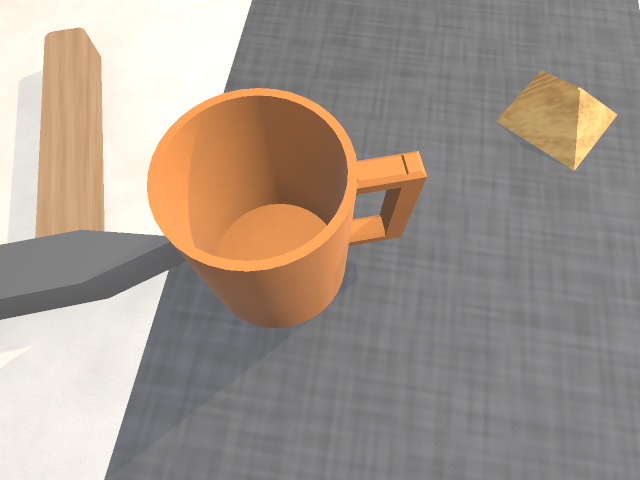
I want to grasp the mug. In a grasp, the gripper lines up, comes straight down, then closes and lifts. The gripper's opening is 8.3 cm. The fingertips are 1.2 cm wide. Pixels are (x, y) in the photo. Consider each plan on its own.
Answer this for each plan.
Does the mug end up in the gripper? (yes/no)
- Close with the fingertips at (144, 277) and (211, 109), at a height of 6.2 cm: no
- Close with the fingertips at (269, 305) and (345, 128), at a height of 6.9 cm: yes
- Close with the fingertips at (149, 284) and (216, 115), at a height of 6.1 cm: no
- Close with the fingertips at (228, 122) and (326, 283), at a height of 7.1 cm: yes
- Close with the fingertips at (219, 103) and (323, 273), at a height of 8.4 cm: yes
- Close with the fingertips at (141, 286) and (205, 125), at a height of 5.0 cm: no
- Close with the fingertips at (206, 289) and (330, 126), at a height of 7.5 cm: yes
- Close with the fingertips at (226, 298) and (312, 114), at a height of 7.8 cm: yes
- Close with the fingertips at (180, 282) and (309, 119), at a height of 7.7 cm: yes
